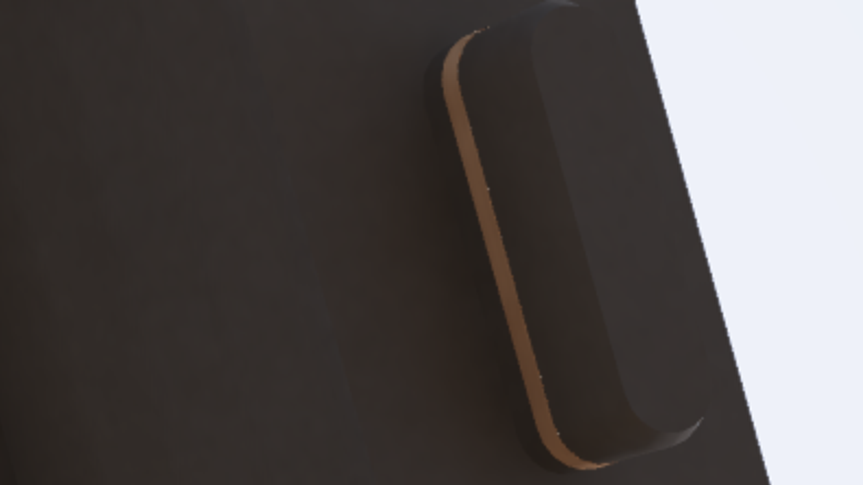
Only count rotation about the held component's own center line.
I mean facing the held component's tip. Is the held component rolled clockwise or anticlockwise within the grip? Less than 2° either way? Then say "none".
clockwise

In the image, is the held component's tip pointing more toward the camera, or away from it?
toward
